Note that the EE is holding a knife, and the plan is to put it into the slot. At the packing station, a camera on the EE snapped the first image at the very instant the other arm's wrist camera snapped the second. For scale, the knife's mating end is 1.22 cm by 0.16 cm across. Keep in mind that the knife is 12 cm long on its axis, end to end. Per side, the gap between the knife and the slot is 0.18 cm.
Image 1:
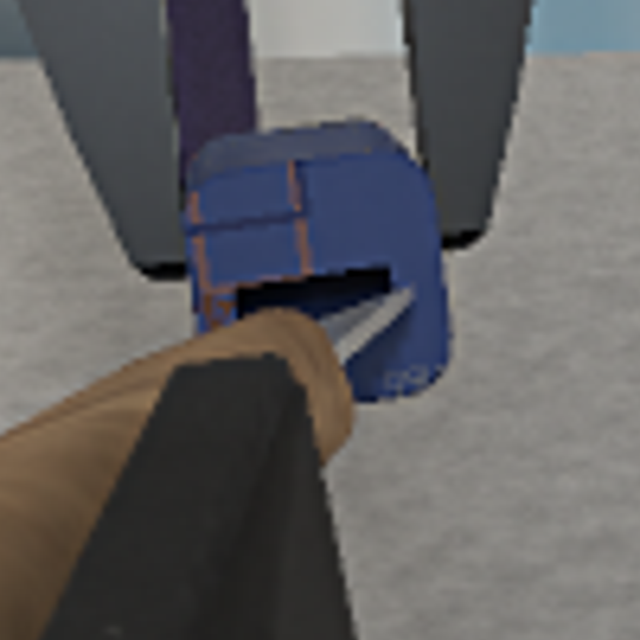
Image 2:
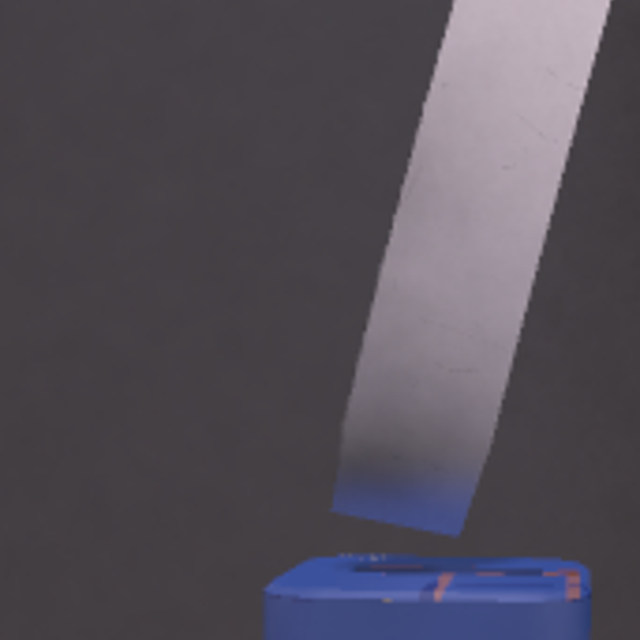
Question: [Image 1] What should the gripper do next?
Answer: Tilt the knife's rear end 13.8° to the right and 3.3° toward the bottom of the picture, pivoting on its tip. Twist it 14.6° clockwise, as seen from its rear end. Shift the knife 4.4 mm to the left. Then guide it straight in.
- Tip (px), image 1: x=362, y=308
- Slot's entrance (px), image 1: x=314, y=300
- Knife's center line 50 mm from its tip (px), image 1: x=247, y=396
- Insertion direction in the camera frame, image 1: [-0.24, -0.13, 0.96]
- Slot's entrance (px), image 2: x=446, y=570
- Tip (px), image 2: x=395, y=523
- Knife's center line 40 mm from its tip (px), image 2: x=518, y=46
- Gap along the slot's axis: 3.7 mm
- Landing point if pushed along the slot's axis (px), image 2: x=394, y=568
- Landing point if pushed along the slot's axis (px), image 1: x=359, y=301
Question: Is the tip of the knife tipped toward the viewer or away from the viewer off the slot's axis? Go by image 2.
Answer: Away
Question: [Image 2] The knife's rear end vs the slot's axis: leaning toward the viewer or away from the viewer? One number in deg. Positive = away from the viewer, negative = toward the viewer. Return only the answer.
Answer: -6.3
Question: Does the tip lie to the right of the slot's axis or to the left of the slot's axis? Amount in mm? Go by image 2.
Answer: Left, 4.3 mm
